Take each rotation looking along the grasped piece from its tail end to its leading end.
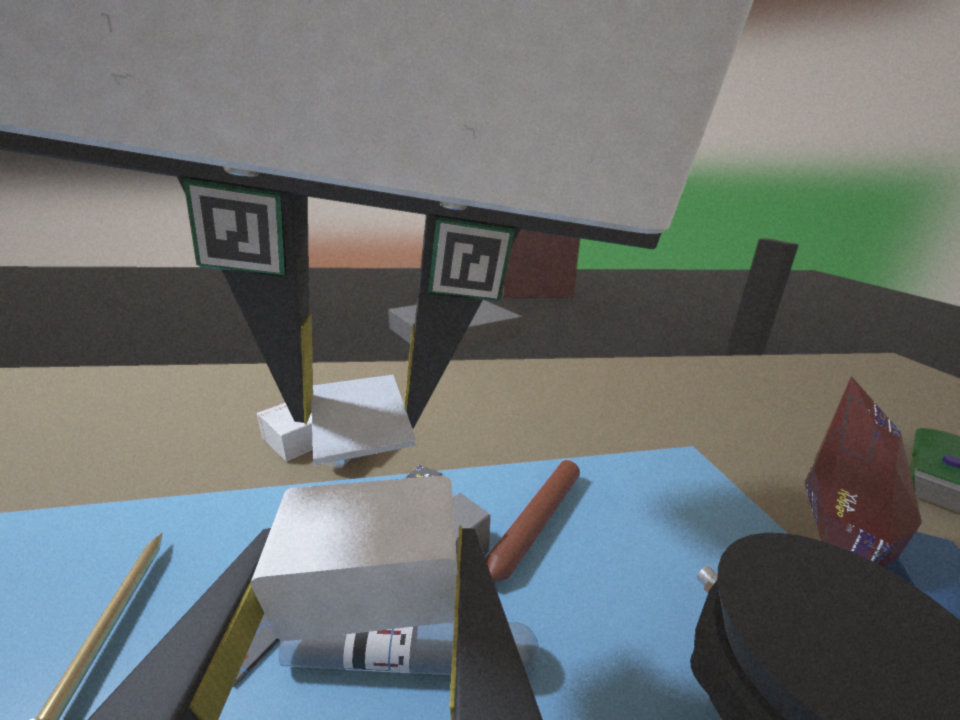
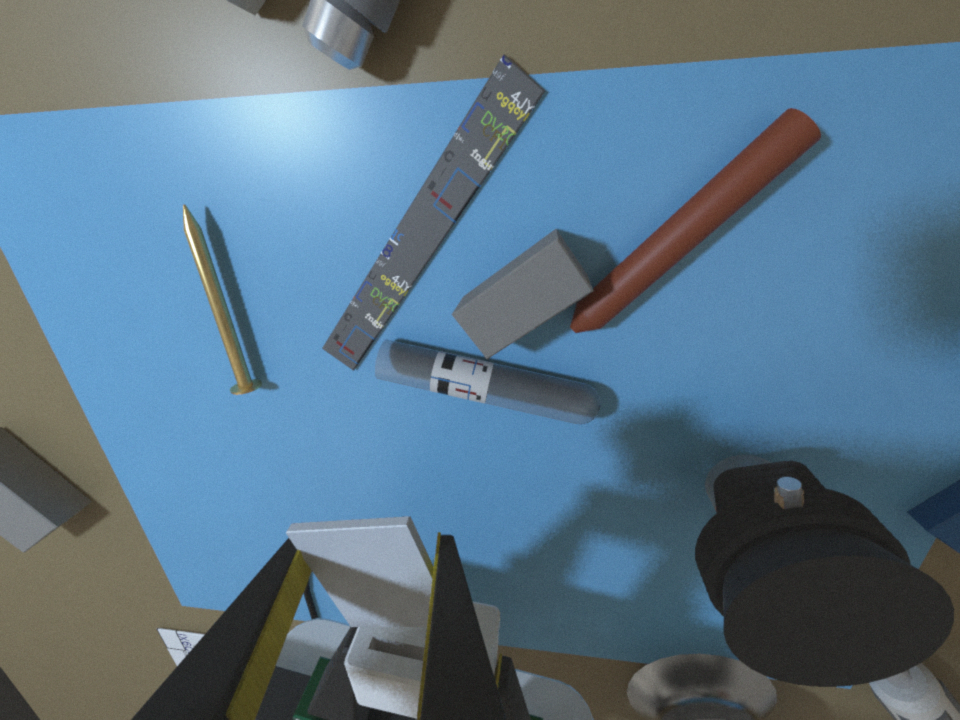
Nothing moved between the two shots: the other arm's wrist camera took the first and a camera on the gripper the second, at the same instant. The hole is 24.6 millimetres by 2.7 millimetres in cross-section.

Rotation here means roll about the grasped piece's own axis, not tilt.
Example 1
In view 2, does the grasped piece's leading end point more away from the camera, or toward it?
away

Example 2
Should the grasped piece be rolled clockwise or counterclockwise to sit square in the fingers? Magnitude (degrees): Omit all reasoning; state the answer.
7° counterclockwise
